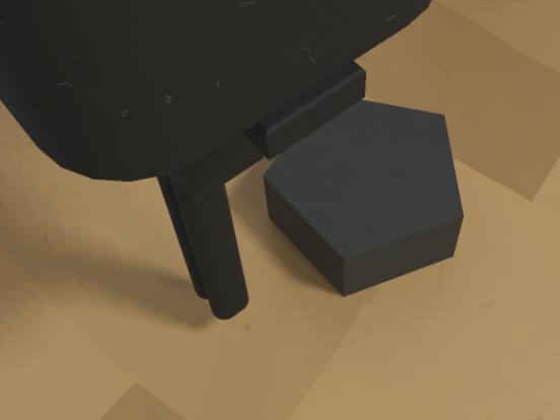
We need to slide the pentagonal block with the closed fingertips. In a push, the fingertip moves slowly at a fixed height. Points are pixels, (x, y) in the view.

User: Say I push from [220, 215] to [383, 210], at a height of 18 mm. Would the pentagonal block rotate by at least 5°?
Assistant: Yes.
